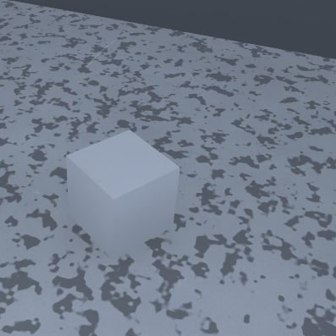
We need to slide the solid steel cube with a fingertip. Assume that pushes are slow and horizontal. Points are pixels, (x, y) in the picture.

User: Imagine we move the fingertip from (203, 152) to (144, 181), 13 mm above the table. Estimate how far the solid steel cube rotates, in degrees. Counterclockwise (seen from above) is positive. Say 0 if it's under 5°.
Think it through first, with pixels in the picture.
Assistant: In the picture, it goes mostly left.
The center of mass is at (121, 192).
The push's line passes through the center of mass.
Pushing left, through the center of mass, slides it with almost no turn.
Answer: 0
